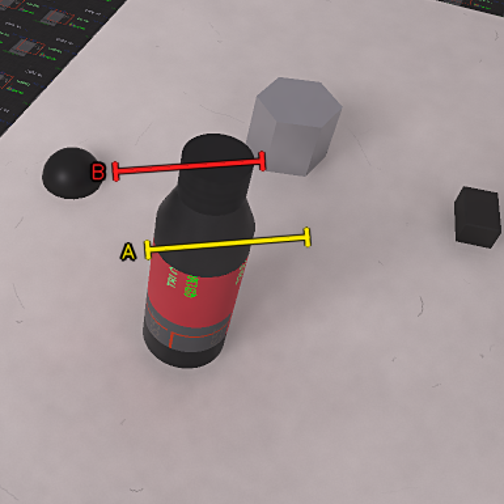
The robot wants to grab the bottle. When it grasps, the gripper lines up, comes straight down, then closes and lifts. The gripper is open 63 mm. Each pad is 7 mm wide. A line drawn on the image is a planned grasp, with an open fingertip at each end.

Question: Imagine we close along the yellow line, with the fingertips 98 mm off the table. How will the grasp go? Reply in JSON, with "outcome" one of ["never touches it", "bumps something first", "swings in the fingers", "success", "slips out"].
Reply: {"outcome": "never touches it"}
